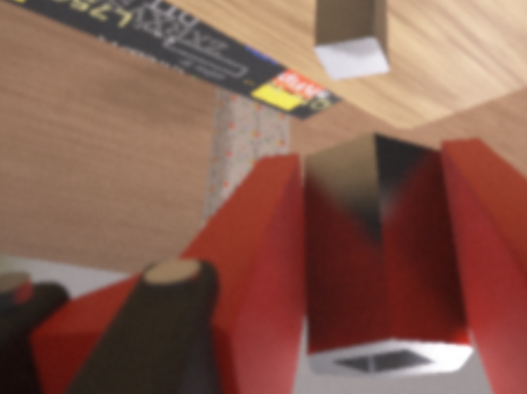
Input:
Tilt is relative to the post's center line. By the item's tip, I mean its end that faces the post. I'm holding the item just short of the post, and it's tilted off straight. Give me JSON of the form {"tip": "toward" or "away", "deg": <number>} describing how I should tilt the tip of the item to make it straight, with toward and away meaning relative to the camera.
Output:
{"tip": "toward", "deg": 7}
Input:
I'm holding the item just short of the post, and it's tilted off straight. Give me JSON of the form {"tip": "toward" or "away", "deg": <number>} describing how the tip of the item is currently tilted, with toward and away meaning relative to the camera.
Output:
{"tip": "away", "deg": 7}
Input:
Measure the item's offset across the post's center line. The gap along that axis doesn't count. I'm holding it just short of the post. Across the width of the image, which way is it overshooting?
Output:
To the right.
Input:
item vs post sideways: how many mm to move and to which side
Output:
3 mm, left
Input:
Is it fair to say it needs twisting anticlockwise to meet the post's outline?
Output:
No
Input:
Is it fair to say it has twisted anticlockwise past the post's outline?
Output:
Yes
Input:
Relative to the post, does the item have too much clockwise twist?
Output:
No.
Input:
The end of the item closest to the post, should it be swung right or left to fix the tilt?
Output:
It should be swung right.
